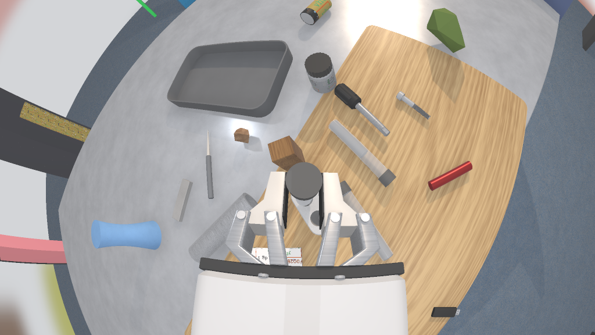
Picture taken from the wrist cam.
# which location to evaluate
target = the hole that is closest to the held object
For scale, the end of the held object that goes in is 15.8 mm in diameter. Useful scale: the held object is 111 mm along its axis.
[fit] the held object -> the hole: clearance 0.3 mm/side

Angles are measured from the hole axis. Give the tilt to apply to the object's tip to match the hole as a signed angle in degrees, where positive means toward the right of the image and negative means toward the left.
+14°
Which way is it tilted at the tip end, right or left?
left
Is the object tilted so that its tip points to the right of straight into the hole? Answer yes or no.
no
